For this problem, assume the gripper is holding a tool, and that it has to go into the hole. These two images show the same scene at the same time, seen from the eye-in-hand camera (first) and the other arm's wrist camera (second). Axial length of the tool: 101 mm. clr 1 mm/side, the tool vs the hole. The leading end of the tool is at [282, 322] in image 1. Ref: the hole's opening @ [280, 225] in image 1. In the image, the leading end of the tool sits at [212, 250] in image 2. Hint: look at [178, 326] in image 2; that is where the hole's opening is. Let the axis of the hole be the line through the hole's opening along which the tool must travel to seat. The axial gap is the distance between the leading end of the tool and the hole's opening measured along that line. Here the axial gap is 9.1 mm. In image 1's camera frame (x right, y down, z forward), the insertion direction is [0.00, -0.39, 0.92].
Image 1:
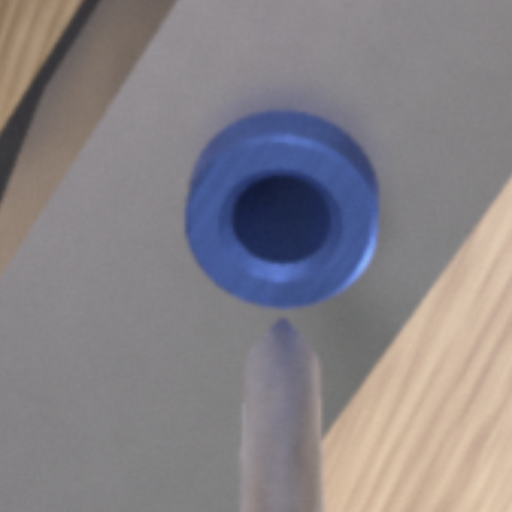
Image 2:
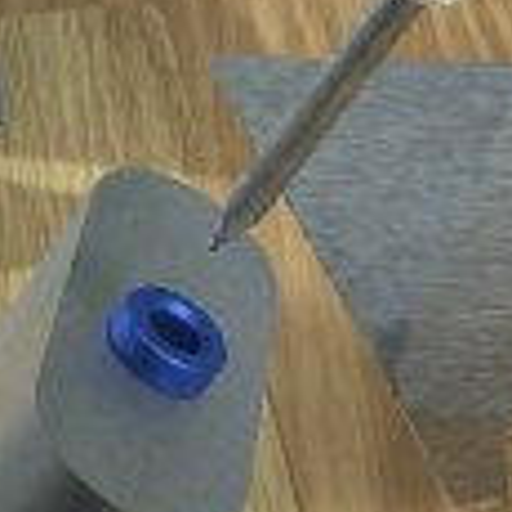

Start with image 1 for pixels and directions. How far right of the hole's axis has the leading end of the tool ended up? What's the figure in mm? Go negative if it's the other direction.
0.8
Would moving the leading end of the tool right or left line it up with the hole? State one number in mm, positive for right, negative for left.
-0.8
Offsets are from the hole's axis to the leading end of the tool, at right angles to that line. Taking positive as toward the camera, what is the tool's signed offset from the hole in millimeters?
-2.2 mm
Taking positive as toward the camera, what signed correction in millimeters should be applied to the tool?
+2.2 mm
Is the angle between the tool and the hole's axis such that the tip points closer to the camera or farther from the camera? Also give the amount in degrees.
4° farther
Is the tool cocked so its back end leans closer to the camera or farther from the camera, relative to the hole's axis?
Closer
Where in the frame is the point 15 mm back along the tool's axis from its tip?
[281, 432]
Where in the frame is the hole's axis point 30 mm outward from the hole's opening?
[250, 464]
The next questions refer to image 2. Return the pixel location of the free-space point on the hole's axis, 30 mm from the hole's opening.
[334, 121]
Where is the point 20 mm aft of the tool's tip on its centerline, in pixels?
[312, 117]
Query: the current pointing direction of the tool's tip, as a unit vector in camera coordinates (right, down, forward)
[-0.54, 0.68, 0.51]
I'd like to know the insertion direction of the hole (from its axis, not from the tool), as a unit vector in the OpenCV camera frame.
[-0.56, 0.71, 0.44]
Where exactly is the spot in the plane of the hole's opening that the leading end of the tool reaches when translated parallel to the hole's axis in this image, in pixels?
[167, 310]
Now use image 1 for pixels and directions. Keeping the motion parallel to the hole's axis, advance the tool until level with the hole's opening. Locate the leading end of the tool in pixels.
[289, 257]
